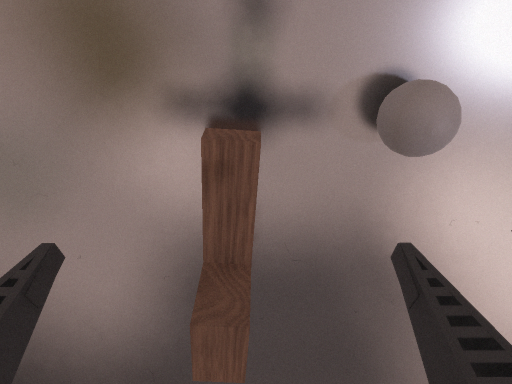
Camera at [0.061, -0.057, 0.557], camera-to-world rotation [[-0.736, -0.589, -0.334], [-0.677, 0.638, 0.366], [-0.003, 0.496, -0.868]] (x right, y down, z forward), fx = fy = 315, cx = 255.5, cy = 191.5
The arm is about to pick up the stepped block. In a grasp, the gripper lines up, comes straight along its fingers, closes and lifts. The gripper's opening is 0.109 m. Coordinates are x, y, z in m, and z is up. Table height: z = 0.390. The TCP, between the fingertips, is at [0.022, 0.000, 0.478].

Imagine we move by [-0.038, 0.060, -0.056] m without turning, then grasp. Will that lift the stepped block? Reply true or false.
true
